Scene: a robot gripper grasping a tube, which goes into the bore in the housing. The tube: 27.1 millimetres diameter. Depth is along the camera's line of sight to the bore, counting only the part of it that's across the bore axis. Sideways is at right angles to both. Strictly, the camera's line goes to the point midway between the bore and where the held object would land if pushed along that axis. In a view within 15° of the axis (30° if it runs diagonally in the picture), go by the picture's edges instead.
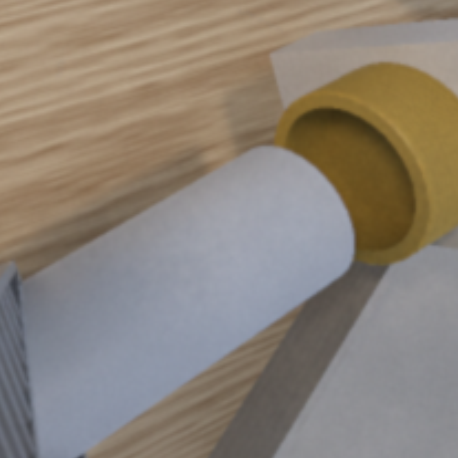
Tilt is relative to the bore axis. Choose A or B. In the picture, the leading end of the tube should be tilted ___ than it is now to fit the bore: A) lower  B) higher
A

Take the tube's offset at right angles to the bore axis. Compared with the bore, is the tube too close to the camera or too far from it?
Too far

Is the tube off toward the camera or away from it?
away

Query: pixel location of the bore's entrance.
(345, 180)

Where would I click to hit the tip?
(290, 214)

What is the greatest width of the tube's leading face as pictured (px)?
155 px

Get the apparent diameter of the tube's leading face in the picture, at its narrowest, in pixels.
94 px

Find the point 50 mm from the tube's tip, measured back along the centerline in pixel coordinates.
(72, 351)

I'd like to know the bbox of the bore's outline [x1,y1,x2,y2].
[284, 107, 415, 251]

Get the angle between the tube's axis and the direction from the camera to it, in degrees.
53 degrees

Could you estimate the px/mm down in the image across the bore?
5.9

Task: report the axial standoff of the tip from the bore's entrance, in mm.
8 mm
